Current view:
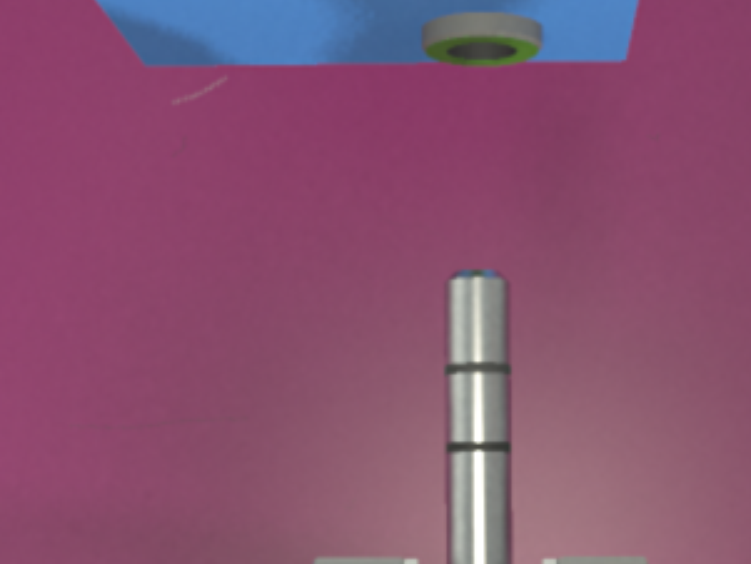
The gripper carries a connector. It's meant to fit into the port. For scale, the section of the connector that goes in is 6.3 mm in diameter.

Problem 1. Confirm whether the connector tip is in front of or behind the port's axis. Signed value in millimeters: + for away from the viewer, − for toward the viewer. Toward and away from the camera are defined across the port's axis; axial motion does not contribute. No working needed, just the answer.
-0.1
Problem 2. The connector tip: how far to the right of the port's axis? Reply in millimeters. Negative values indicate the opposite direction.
-0.6
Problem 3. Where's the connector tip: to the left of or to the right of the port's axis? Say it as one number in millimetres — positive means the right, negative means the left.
-0.6
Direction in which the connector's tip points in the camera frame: [-0.01, -1.00, 0.03]
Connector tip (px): (476, 272)
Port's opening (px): (482, 51)
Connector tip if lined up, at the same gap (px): (482, 272)
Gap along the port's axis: 21.5 mm
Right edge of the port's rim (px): (517, 51)
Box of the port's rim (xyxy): [446, 41, 517, 60]
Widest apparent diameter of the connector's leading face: 46 px
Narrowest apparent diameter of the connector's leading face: 7 px
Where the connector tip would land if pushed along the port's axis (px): (476, 51)
